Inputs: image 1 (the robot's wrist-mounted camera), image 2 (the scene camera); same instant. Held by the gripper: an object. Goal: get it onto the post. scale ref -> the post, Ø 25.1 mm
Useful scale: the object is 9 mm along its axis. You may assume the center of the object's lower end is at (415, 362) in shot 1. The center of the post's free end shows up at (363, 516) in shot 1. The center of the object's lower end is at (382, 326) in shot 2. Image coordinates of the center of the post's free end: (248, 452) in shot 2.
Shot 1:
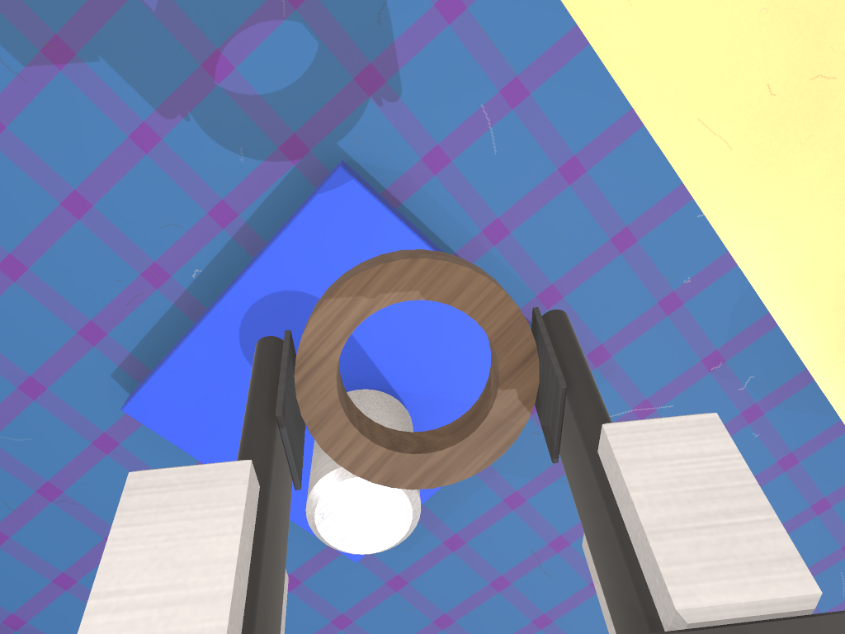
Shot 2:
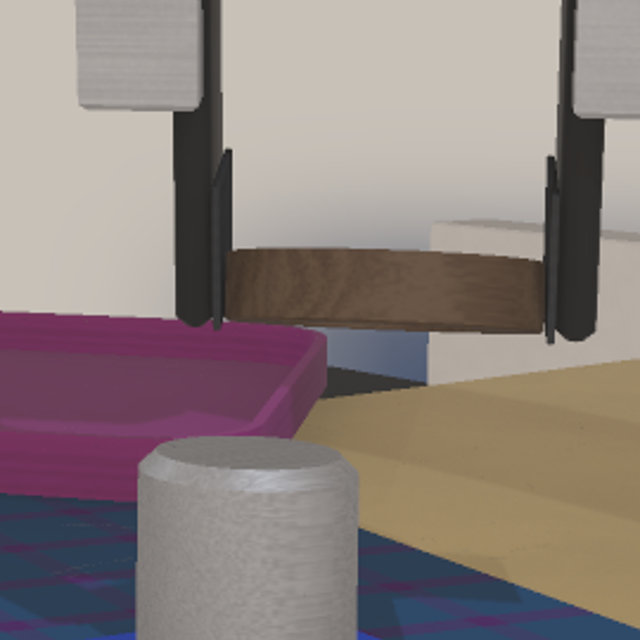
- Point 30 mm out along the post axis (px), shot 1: (362, 631)
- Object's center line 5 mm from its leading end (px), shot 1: (417, 371)
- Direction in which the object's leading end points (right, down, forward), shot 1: [-0.08, -0.26, 0.96]
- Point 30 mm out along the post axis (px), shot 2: (252, 191)
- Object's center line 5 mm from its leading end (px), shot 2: (383, 288)
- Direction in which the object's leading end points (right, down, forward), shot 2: [-0.05, 0.99, -0.09]
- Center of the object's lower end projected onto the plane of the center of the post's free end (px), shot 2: (380, 400)
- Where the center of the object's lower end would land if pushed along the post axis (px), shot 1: (412, 338)

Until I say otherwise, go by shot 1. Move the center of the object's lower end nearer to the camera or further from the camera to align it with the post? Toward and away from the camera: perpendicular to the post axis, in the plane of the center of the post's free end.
Further

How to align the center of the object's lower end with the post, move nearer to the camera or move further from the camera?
Further

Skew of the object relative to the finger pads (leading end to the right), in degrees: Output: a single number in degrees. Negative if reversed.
0

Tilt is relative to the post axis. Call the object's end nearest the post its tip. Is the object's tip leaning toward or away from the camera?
It's leaning away from the camera.

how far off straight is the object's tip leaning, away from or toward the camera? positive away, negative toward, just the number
+9°

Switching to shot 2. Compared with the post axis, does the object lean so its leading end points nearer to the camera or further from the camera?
Nearer

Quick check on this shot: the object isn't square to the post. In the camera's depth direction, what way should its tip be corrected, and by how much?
Away from the camera, 9°
